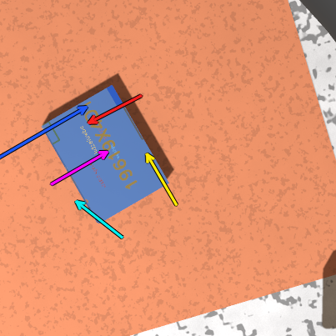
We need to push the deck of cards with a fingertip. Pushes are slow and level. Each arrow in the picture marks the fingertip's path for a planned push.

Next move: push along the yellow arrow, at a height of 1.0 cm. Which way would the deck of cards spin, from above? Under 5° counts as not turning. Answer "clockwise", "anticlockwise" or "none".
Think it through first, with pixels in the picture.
The push goes from (176, 204) to (147, 154).
In the picture, it goes mostly up.
The center of mass is at (104, 154).
The push's line passes right of the center of mass.
Pushing up, right of the center of mass, turns it counterclockwise.
Answer: anticlockwise
